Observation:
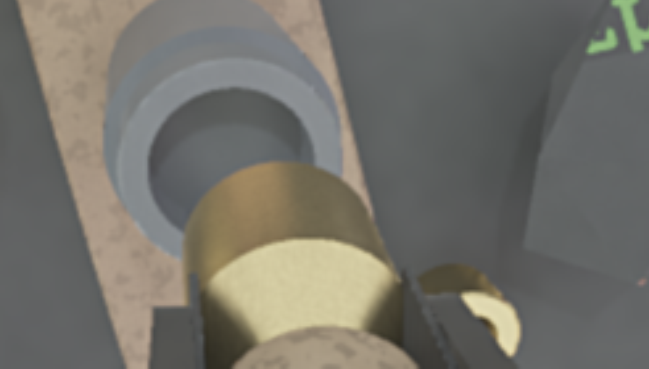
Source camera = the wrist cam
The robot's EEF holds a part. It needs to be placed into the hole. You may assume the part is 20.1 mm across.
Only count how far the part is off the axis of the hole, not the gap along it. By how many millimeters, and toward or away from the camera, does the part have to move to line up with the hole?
4 mm toward the camera.

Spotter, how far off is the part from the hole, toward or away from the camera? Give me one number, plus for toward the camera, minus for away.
-4 mm

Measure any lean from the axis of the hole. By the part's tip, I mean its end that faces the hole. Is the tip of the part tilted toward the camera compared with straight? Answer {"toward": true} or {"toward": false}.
{"toward": true}

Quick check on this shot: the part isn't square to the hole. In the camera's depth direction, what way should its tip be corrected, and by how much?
Away from the camera, 4°

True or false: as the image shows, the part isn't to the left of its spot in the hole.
True

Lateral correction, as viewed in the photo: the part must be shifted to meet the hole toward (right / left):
Left

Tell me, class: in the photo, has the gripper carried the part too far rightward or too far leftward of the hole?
It has carried it too far rightward.

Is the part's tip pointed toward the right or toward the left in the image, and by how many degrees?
Toward the right, 3°
